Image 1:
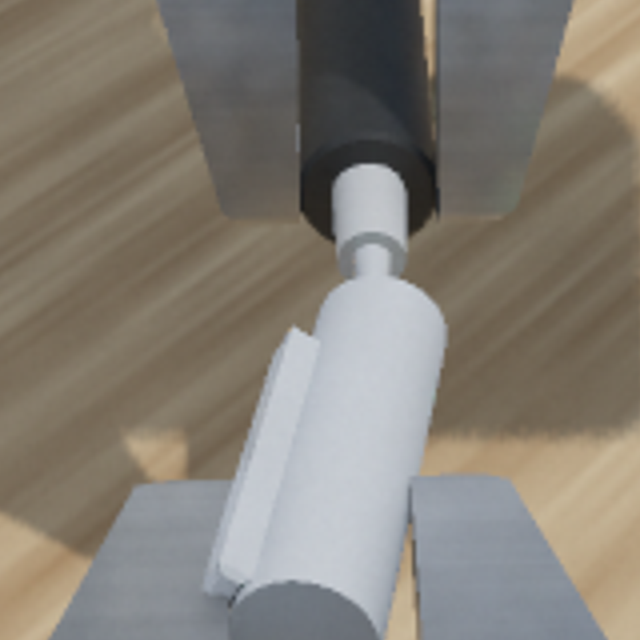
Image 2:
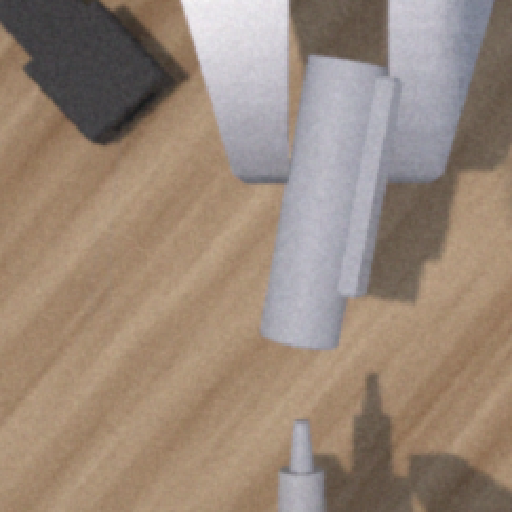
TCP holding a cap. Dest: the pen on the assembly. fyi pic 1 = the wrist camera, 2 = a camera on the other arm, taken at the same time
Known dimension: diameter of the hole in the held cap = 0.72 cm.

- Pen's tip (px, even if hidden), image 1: x=374, y=306
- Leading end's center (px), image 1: x=382, y=328
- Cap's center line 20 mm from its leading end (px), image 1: x=342, y=486
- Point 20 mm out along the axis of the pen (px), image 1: x=382, y=463
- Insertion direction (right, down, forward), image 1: [-0.03, -0.45, 0.89]
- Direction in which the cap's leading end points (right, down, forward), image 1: [0.15, -0.40, 0.90]
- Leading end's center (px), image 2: x=298, y=339
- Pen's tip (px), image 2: x=301, y=420
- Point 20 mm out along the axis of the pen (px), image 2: x=301, y=274
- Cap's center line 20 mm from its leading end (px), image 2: x=326, y=189
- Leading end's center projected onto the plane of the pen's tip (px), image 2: x=299, y=431
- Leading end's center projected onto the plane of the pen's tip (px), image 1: x=377, y=239
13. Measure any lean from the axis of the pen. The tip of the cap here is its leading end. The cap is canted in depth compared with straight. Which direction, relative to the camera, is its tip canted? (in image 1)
Away from the camera
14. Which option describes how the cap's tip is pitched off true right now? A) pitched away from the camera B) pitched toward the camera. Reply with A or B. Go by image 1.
A
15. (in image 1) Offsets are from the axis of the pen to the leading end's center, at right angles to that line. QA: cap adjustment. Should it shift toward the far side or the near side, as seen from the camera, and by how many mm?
Far side, 7 mm
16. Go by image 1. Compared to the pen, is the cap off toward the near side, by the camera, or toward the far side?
Toward the near side, 7 mm.
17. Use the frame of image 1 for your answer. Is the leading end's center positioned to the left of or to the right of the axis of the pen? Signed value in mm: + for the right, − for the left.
1
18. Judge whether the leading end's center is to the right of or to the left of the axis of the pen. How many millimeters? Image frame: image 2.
0 mm
